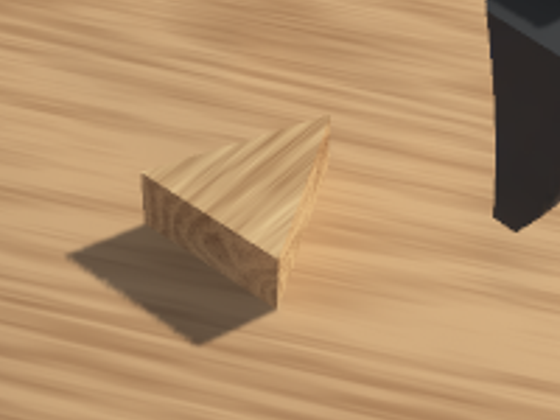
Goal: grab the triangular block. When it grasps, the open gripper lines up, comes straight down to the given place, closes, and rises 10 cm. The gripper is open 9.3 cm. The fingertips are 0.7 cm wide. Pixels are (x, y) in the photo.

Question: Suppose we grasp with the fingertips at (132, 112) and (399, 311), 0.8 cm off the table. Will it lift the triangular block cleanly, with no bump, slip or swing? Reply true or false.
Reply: true
